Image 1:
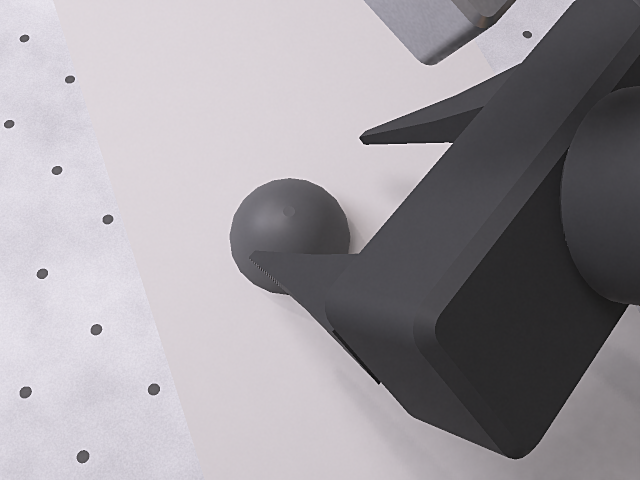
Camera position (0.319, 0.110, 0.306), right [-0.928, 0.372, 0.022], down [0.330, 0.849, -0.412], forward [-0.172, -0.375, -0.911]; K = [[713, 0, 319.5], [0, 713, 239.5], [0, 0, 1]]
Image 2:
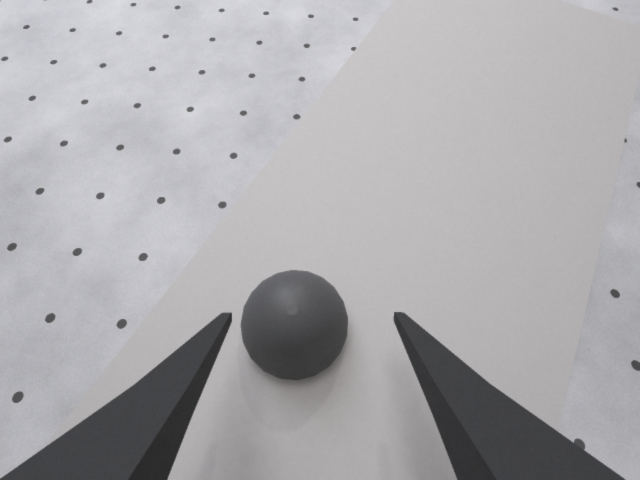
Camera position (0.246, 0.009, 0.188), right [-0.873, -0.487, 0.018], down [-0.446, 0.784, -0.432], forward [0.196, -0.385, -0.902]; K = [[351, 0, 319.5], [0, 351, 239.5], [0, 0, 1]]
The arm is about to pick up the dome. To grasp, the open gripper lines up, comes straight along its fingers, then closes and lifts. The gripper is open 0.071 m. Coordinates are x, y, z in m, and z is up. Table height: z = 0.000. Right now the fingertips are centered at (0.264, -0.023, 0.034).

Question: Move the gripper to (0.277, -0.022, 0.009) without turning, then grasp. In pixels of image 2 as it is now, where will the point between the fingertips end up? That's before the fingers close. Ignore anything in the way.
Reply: (290, 317)

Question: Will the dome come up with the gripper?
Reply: Yes

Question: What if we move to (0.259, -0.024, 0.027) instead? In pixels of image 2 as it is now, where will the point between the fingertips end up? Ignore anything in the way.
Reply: (323, 322)

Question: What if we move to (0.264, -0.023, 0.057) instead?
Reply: (313, 301)

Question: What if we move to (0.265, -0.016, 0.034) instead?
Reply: (303, 328)

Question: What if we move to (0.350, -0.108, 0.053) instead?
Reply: (251, 90)

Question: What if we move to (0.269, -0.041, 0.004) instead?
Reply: (320, 295)
